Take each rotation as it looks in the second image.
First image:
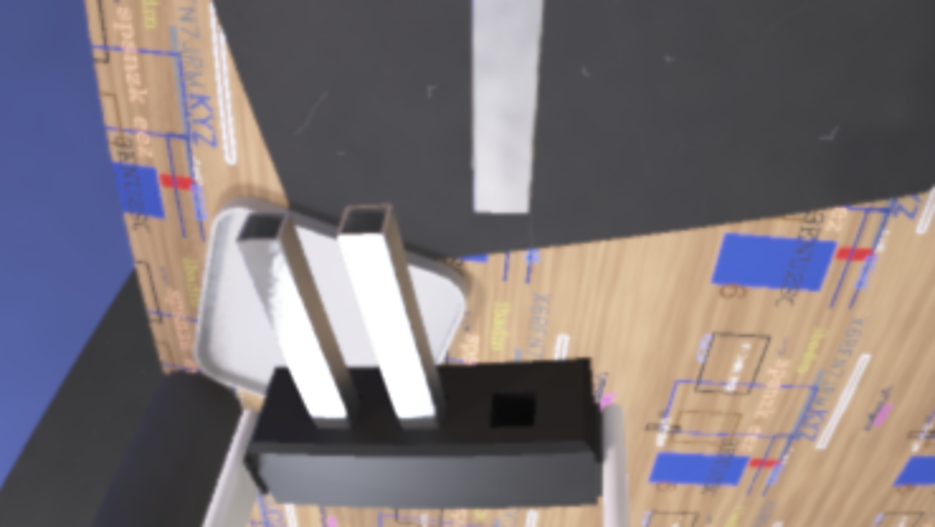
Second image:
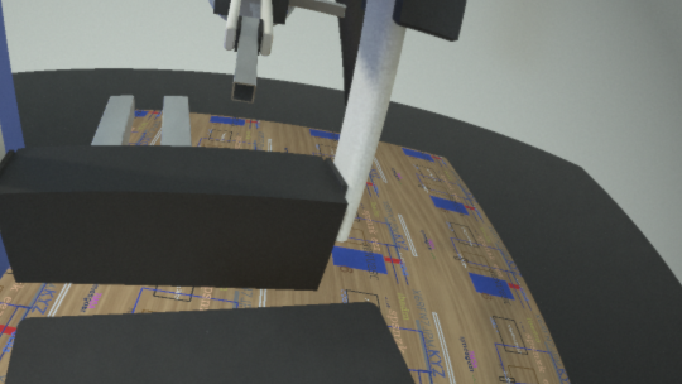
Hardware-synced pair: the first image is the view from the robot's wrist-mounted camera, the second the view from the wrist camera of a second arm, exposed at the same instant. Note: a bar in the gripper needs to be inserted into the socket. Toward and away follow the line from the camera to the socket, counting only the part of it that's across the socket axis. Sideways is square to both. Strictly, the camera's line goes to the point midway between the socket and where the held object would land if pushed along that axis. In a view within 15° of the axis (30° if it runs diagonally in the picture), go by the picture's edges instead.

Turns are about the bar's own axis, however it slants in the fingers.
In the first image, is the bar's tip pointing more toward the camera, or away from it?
Away
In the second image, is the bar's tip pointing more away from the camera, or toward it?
Toward
